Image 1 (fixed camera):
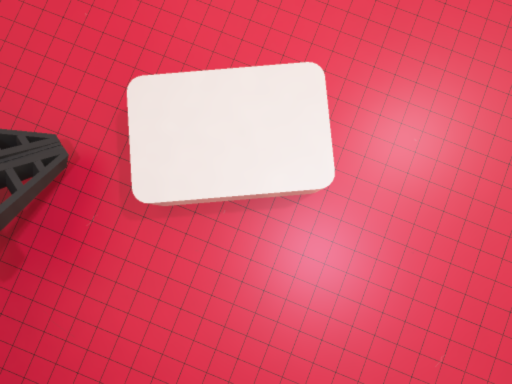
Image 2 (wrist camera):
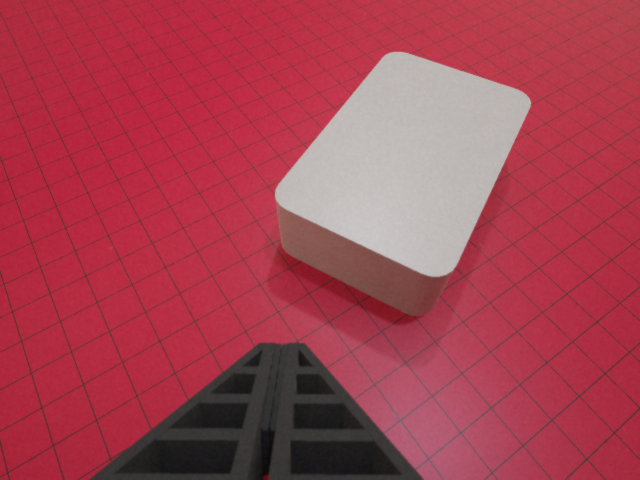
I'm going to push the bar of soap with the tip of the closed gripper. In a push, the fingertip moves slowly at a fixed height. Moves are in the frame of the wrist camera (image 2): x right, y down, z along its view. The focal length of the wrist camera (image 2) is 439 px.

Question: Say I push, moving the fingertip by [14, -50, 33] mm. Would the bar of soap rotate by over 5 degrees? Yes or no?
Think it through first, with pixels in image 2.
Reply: The push goes from [282, 362] to [331, 194].
In image 2, it goes mostly up.
The center of mass is at [406, 169].
The push's line passes left of the center of mass.
Pushing up, left of the center of mass, turns it clockwise.
Answer: Yes

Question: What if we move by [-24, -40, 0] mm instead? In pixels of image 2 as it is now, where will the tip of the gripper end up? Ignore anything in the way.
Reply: [196, 216]
